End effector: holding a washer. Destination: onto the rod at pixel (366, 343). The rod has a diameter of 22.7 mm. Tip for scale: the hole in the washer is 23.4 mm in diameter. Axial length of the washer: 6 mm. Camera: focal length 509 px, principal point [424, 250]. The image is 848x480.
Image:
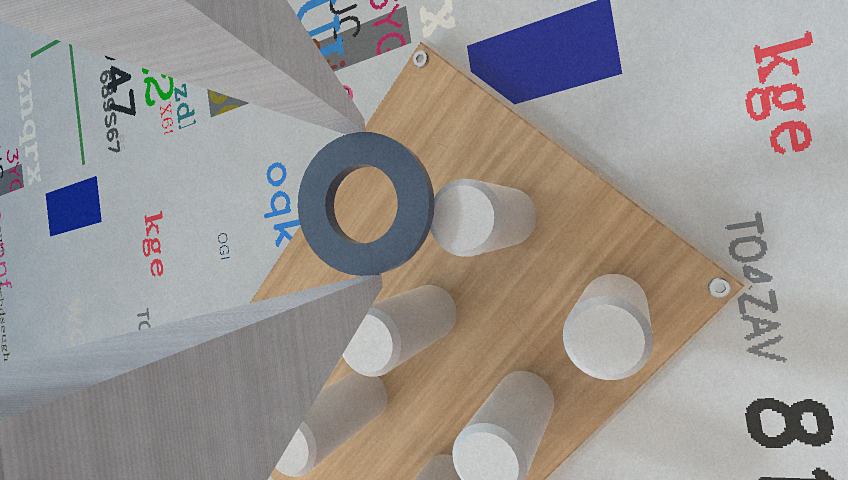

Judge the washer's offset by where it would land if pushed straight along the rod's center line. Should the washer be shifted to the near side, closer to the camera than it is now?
No
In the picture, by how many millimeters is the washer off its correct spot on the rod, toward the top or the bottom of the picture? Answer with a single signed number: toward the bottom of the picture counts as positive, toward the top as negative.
-42 mm
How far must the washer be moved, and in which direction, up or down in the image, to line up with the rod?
42 mm down
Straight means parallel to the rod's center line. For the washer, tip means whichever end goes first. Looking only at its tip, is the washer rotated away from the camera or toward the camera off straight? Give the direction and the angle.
Away from the camera, 5°
